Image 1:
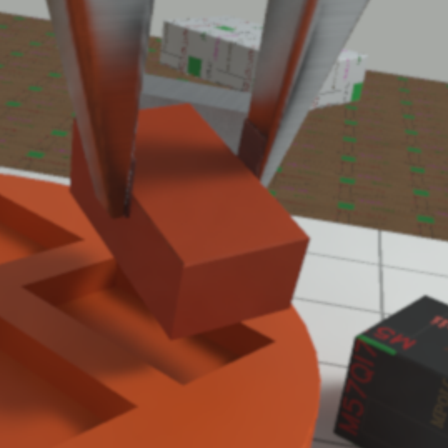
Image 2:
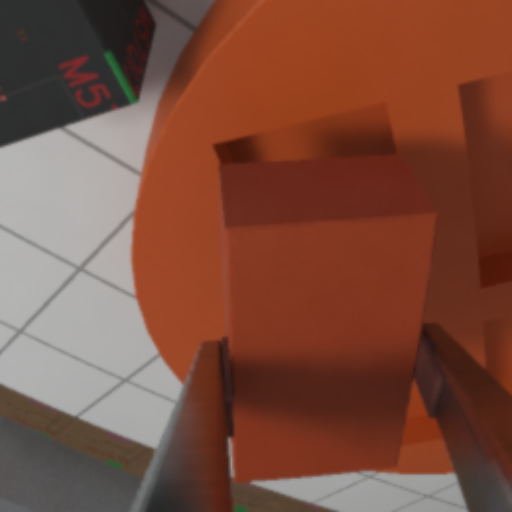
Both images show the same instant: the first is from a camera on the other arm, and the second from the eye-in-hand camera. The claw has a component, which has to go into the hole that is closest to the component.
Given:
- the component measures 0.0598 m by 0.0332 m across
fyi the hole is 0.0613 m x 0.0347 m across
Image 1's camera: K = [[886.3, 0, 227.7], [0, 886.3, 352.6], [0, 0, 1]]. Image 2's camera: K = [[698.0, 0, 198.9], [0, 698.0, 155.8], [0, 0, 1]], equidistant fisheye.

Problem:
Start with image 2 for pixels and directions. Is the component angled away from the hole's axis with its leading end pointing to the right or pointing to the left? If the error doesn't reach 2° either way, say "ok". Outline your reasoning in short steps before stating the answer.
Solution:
Leading end at (306, 293)
20 mm back along its center line: (323, 359)
If it were straight, that would be at (311, 377)
The difference has a component of 13.2 px to the right
At about 5.59 px/mm, that's 13.2 / 5.59 = 2.4 mm
Its back end leans asin(2.4 / 20) = 7° that way, so its leading end points to the left
Answer: left
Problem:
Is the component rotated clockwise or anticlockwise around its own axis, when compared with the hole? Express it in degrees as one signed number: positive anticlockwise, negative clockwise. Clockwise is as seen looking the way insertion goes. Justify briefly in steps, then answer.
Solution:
Across its leading end, its midline runs from (226, 299) to (384, 287)
Matched to the hole, that would run from (230, 316) to (383, 269)
So it's rolled about 16° clockwise
Answer: -16
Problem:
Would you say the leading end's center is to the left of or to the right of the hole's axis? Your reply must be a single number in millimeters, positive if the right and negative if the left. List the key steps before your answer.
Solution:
Leading end at (306, 293), hole at (332, 232)
Gap along the axis ≈ 17.7 mm
Pushed straight in, it lands at (302, 231)
Its miss has a component of 29.8 px to the left
Scale that way ≈ 4.57 px/mm
Offset = 29.8 / 4.57 = 6.5 mm
Answer: -6.5
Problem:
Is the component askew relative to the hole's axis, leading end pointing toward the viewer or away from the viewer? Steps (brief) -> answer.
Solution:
If it were straight, the component would be seen about 50° from end-on
It's seen about 37° from end-on
Its back end leans 50 - 37 = 13° toward the viewer, so its leading end points away from the viewer
Answer: away
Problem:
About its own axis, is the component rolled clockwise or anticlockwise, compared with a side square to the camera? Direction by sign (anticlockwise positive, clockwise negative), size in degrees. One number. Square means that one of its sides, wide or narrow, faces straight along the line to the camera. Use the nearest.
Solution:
-13
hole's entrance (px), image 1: (146, 313)
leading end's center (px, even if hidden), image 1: (174, 249)
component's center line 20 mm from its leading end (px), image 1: (185, 185)
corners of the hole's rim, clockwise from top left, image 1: (20, 286), (117, 256), (276, 341), (183, 385)
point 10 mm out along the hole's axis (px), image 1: (149, 279)
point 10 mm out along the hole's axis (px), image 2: (336, 266)
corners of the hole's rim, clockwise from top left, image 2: (212, 144), (386, 101), (425, 301), (290, 328)
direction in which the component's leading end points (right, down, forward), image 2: [-0.02, -0.42, 0.91]
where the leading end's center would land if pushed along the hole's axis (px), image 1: (168, 310)
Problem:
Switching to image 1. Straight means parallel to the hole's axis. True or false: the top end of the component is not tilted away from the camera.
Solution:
True
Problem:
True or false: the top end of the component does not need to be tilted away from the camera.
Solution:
False
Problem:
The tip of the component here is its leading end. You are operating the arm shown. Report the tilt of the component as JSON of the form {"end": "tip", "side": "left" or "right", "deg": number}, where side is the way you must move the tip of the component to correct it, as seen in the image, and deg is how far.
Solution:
{"end": "tip", "side": "right", "deg": 2}
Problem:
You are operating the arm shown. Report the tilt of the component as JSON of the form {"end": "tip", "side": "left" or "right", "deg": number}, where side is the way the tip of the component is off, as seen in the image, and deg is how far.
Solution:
{"end": "tip", "side": "left", "deg": 2}
